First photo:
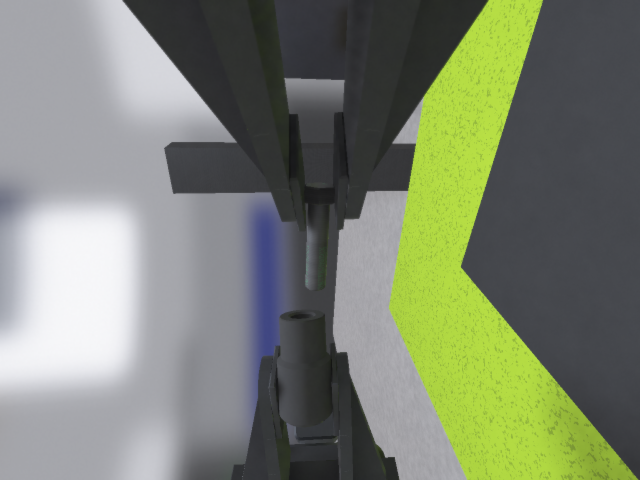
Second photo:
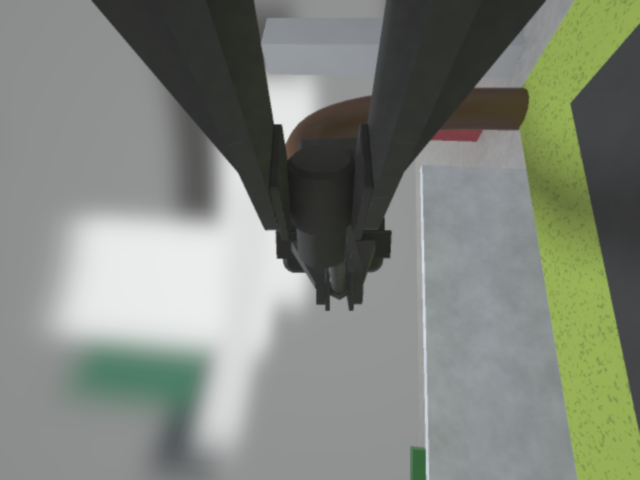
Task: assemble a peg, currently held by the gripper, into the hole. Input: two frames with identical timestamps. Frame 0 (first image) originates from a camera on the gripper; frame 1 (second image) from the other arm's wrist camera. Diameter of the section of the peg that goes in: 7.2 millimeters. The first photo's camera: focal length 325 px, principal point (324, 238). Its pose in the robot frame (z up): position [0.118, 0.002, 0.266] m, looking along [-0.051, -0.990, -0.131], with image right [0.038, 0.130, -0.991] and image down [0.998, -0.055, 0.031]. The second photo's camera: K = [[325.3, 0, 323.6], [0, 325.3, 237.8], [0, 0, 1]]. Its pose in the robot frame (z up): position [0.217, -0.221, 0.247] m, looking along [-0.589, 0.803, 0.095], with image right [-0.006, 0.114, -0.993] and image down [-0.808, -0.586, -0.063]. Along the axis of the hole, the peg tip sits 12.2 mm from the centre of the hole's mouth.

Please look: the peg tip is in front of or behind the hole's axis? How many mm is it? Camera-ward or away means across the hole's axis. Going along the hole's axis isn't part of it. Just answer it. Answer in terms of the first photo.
10.0 mm in front

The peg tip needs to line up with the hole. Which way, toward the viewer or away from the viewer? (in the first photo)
Away

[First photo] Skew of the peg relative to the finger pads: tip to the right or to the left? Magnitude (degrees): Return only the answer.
4.8° left

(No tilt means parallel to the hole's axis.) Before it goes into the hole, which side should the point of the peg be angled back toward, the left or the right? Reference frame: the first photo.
It should be angled back toward the right.

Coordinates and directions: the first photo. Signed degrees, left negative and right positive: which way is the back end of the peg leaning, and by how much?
+4.0°

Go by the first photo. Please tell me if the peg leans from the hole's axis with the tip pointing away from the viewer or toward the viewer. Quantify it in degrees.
18.5° away
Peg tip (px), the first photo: (315, 287)
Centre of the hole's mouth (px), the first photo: (302, 314)
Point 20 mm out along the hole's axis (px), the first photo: (299, 263)
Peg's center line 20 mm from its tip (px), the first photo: (317, 234)
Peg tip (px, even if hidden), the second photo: (335, 257)
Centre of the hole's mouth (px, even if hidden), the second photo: (321, 252)
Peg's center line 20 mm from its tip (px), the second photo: (337, 277)
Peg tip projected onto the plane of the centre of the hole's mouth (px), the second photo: (336, 235)
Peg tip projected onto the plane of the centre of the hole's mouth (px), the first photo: (316, 321)

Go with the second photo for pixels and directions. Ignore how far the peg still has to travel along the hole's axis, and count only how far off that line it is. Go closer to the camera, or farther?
Closer.

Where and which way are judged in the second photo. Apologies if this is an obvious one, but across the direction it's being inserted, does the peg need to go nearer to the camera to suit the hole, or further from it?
nearer

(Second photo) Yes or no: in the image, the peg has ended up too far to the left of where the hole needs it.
No

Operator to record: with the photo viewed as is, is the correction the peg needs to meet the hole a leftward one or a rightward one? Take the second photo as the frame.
Leftward
